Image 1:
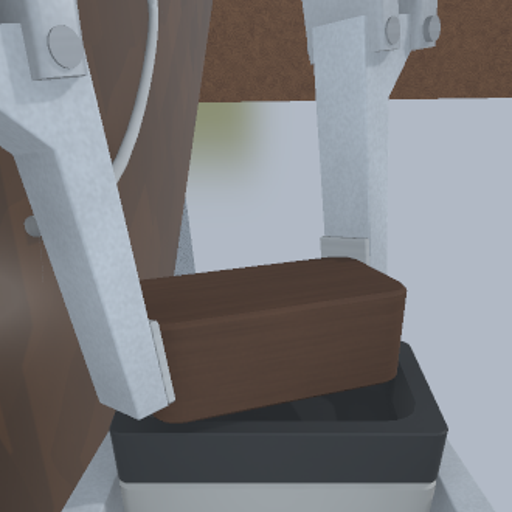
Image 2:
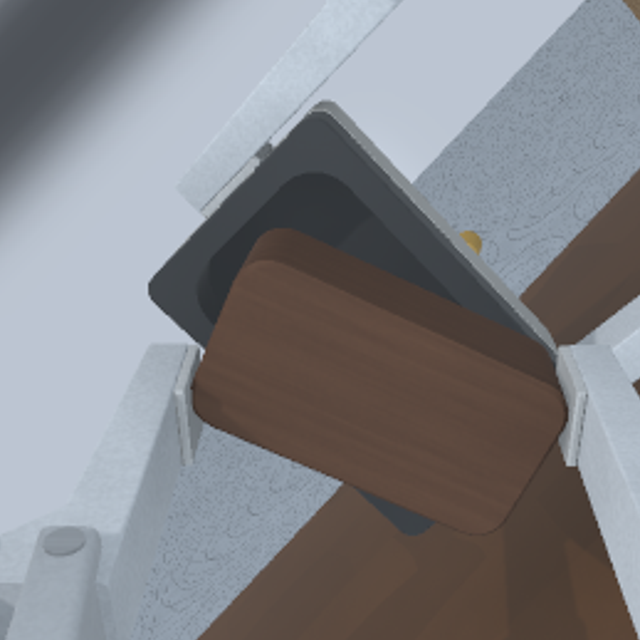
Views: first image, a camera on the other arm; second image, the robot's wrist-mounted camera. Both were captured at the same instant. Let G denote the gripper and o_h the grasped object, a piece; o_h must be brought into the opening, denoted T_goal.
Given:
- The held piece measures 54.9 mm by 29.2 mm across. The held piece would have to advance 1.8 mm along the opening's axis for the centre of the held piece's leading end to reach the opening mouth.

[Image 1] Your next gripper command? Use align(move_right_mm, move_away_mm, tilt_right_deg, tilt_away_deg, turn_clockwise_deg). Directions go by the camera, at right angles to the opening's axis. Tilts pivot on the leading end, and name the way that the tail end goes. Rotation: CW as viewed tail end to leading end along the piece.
align(2.8, 0.6, 1, -3, 21)

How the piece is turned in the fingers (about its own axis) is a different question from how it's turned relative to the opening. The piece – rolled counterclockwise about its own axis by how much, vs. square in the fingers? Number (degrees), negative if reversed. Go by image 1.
-25

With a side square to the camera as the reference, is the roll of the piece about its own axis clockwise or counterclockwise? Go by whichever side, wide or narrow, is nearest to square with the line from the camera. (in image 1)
Counterclockwise

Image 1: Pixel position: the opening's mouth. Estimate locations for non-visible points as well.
[277, 380]

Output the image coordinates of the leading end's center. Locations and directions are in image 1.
[264, 375]

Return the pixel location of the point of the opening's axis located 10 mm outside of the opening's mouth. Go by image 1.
[277, 340]

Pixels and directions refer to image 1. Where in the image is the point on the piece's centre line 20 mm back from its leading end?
[263, 286]

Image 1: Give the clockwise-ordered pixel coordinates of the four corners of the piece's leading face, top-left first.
[135, 370], [342, 335], [400, 380], [161, 427]

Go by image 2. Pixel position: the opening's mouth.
[368, 346]

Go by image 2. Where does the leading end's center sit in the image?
[381, 358]

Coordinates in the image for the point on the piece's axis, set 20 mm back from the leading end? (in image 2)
[377, 408]

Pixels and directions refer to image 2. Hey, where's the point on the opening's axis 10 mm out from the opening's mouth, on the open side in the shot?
[367, 366]

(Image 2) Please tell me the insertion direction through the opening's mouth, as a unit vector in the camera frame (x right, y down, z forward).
[0.02, -0.38, 0.92]

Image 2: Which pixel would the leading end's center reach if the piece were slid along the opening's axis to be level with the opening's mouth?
[381, 354]

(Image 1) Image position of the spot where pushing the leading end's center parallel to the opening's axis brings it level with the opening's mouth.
[264, 381]
